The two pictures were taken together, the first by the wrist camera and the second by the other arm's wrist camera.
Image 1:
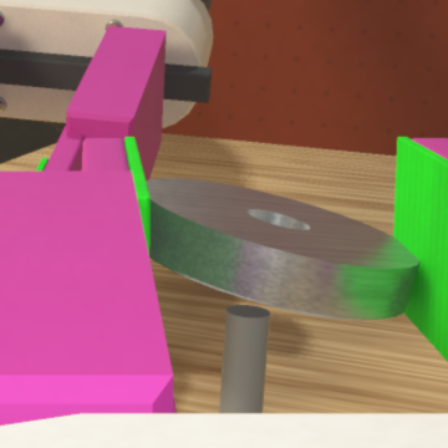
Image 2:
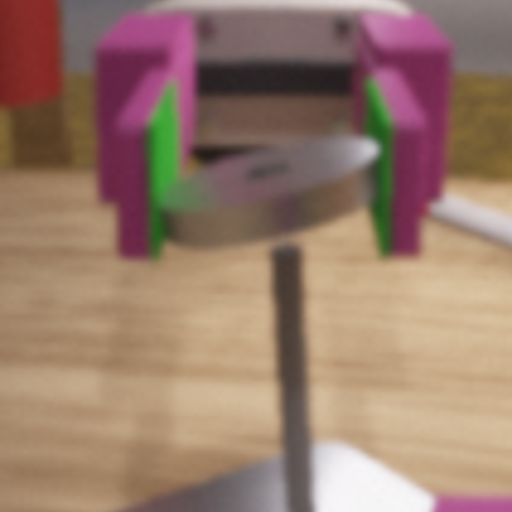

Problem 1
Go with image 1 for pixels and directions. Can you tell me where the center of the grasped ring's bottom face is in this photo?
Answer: [265, 268]

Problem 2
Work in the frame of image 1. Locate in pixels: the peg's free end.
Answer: [248, 311]

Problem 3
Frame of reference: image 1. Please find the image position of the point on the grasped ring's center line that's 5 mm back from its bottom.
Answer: [274, 233]

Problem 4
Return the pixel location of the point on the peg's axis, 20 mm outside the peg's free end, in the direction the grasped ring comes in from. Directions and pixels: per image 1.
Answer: [259, 168]

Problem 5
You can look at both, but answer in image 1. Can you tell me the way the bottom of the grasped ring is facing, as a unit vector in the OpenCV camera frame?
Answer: [-0.23, 0.96, 0.17]

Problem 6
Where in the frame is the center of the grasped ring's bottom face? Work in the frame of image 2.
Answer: [274, 210]

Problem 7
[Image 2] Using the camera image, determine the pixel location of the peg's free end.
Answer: [286, 247]

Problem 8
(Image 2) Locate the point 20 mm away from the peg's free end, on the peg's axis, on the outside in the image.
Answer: [281, 133]

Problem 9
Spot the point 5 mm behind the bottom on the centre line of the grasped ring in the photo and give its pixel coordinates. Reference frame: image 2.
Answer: [268, 182]

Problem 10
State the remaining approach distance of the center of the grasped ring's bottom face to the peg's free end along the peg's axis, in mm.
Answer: 6.5 mm

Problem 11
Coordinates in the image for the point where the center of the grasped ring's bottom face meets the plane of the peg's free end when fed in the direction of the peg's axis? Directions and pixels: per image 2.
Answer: [276, 246]

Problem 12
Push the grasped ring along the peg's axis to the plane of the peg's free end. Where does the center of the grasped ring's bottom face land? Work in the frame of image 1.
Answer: [261, 314]

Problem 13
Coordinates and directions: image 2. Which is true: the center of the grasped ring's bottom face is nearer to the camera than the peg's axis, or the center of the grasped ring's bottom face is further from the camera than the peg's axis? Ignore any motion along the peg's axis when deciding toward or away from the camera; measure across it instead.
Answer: Further

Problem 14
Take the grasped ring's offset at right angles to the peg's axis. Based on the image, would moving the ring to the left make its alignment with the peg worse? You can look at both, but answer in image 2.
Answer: Yes

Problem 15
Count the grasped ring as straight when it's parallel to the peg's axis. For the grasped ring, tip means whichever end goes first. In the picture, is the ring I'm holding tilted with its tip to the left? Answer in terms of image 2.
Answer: No
